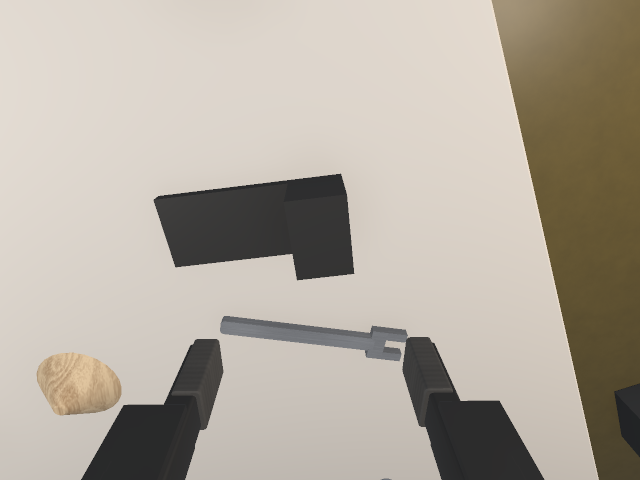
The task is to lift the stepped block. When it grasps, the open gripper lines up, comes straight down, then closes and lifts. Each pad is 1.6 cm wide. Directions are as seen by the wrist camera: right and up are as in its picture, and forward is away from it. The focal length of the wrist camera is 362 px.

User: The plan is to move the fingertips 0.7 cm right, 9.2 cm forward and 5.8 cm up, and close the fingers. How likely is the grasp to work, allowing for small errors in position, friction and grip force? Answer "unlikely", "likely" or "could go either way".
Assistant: likely

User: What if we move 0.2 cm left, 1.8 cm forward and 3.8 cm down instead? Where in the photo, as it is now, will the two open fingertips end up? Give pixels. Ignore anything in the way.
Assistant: [226, 423] and [389, 421]

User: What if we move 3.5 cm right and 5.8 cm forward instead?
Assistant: [309, 324] and [441, 323]

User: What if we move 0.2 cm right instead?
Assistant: [226, 356] and [408, 354]

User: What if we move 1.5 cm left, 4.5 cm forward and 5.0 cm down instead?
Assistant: [216, 421] and [356, 419]
